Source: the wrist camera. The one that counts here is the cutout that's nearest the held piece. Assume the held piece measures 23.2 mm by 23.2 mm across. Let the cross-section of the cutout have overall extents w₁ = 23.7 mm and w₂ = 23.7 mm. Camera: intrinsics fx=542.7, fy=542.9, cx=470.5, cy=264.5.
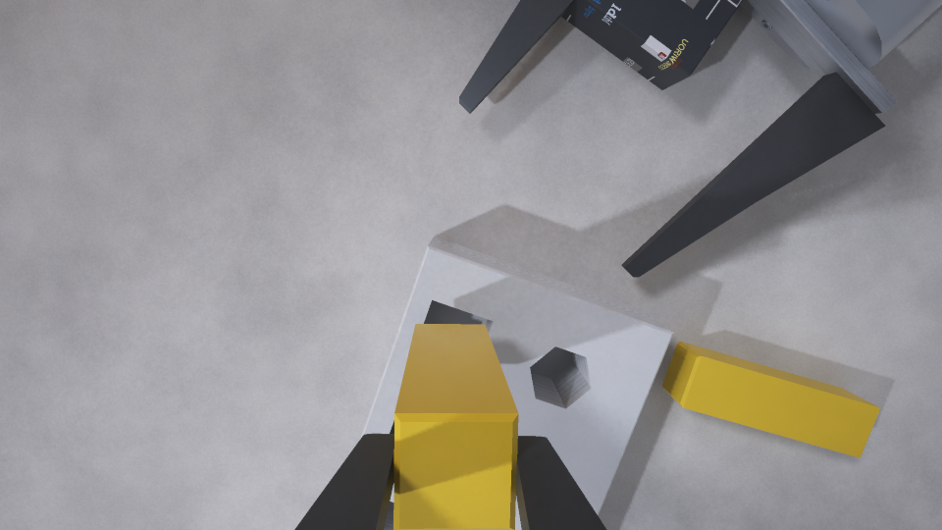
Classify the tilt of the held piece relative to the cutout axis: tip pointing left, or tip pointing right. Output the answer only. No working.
left
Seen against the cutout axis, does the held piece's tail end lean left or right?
right
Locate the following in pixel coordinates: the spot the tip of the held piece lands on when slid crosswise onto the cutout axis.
(450, 353)
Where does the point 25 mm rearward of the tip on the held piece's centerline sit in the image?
(451, 380)
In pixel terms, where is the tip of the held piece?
(449, 357)
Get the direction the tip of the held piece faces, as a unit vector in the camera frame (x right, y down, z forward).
[-0.05, -0.10, 0.99]
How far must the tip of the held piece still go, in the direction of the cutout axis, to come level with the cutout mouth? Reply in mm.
16.0 mm
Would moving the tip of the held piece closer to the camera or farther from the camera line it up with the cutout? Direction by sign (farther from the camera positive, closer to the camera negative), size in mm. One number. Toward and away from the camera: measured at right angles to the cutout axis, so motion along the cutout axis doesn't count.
-1.3
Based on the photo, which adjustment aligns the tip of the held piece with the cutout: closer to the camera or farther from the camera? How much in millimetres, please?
1.3 mm closer
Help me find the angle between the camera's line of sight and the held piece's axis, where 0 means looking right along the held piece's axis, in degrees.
15
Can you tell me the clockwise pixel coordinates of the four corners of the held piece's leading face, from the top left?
(419, 326), (481, 327), (479, 387), (418, 386)
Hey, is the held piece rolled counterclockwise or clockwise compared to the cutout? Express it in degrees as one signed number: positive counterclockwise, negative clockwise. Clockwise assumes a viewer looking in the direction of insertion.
18
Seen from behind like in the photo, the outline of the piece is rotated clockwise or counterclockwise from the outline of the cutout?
counterclockwise
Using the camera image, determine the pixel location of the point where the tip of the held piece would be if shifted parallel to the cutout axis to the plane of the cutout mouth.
(450, 344)
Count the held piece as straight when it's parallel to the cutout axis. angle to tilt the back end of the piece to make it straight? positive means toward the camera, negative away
-2°
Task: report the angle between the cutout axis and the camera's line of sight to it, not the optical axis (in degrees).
16
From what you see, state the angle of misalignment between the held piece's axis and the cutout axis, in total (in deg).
3
